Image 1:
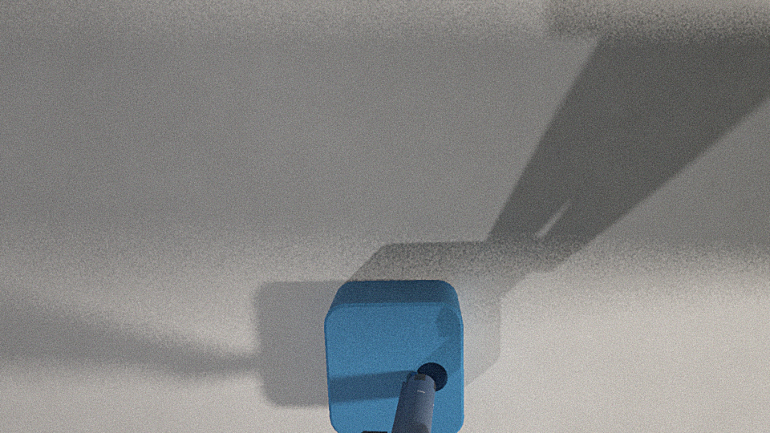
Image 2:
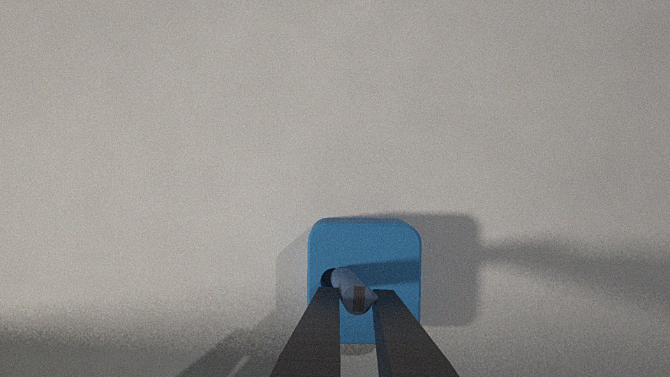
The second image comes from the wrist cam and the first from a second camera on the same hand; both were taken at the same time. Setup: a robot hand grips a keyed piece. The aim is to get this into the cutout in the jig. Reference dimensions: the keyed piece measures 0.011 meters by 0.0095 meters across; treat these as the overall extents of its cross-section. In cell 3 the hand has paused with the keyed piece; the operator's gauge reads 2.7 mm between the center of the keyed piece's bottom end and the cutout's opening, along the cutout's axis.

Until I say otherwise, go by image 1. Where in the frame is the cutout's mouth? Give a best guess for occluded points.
(431, 377)
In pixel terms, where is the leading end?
(421, 386)
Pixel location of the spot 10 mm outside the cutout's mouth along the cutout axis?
(432, 392)
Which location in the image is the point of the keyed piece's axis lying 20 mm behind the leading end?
(415, 424)
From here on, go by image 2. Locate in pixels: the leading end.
(342, 278)
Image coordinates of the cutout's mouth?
(333, 281)
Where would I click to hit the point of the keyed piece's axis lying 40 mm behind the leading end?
(357, 298)
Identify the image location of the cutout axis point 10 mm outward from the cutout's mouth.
(333, 287)
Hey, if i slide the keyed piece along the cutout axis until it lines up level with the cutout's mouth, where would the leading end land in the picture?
(342, 276)
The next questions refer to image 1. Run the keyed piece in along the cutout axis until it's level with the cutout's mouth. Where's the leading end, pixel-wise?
(421, 382)
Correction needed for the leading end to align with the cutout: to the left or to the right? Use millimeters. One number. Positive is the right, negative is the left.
3.5
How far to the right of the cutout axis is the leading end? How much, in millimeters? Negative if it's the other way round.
-3.5
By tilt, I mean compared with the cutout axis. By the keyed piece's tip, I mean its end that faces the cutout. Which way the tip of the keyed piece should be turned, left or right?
It should be turned to the left.
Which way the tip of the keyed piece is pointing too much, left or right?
It points too much to the right.
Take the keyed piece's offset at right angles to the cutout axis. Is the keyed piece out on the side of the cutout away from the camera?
Yes
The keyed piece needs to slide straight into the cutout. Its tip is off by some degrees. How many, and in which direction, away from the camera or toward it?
4.0 degrees, toward the camera.
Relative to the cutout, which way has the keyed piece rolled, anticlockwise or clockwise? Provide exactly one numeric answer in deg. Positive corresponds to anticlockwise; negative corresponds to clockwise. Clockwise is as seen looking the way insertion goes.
-2.0
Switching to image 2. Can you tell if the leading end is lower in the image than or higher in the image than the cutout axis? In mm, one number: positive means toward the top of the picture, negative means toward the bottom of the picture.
1.8
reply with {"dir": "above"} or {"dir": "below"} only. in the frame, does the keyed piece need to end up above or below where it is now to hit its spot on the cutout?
{"dir": "below"}
